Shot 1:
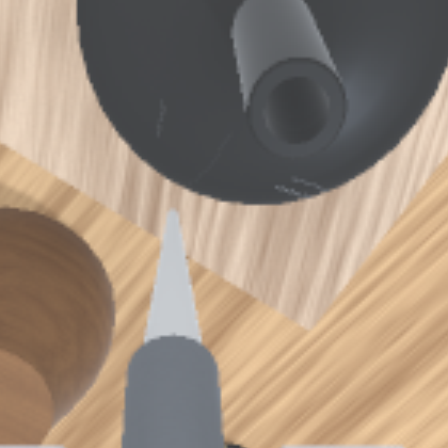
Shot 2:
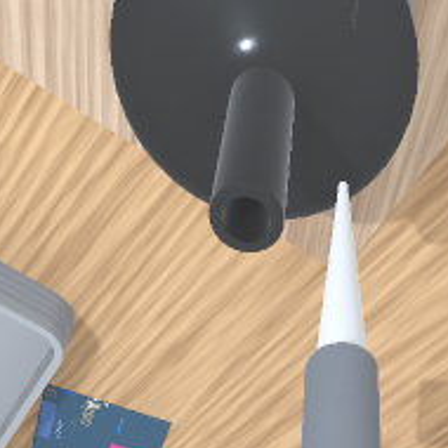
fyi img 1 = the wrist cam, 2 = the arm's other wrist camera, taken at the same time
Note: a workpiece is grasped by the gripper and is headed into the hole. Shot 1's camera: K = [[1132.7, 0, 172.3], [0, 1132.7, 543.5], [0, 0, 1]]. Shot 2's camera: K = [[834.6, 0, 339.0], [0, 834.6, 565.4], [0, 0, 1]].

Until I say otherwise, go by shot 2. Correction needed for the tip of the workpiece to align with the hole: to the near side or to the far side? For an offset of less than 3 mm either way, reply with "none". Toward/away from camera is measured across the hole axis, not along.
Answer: Far side
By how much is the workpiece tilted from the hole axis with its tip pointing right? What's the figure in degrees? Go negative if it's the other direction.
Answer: 0.0
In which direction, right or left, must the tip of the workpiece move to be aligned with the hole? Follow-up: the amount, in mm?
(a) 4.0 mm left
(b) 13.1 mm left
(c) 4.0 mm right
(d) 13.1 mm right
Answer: b
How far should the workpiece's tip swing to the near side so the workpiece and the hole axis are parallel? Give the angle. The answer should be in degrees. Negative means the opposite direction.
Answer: 0.0
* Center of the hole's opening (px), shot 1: [297, 110]
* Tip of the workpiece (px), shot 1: [172, 214]
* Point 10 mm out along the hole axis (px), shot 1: [305, 138]
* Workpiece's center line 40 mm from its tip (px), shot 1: [172, 388]
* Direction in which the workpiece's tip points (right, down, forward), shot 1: [0.00, -0.60, 0.80]
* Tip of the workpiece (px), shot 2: [343, 185]
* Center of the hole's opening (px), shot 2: [246, 220]
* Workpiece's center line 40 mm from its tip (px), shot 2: [341, 384]
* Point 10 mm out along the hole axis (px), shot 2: [241, 259]
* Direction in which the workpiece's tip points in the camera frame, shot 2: [0.01, -0.80, 0.60]
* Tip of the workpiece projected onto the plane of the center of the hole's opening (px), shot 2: [343, 161]
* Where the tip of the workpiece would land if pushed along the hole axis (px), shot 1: [172, 194]
